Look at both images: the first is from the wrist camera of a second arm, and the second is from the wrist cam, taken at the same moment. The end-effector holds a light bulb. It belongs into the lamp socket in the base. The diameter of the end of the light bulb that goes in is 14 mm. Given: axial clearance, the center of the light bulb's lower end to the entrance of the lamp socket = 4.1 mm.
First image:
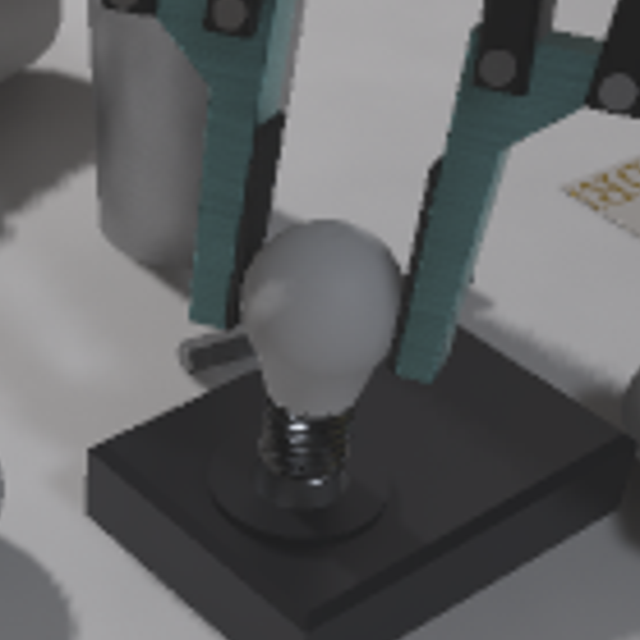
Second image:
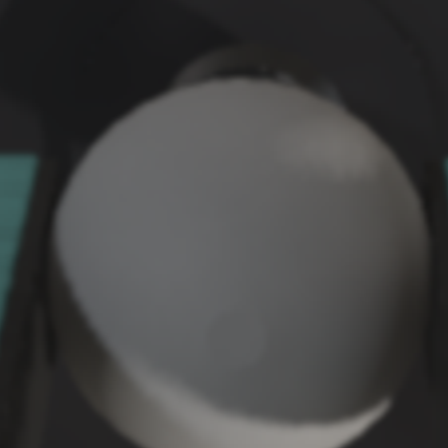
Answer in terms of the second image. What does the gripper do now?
It's lined up and straight, so guide it straight in.
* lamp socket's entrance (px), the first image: [298, 477]
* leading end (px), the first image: [303, 457]
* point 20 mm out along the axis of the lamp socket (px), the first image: [311, 375]
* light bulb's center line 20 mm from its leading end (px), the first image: [316, 353]
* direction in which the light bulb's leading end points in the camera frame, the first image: [-0.02, 0.71, 0.71]
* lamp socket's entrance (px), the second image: [252, 140]
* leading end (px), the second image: [247, 153]
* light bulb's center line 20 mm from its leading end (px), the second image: [242, 230]
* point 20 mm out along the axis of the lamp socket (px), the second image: [249, 212]
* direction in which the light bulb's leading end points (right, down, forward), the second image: [0.02, -0.11, 0.99]
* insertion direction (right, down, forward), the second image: [0.01, -0.11, 0.99]
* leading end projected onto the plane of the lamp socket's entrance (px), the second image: [247, 139]
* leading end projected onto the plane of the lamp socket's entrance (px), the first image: [300, 477]

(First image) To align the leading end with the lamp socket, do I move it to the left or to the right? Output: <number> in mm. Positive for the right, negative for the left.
-0.3

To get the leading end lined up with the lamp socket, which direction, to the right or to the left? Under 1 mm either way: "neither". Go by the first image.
neither
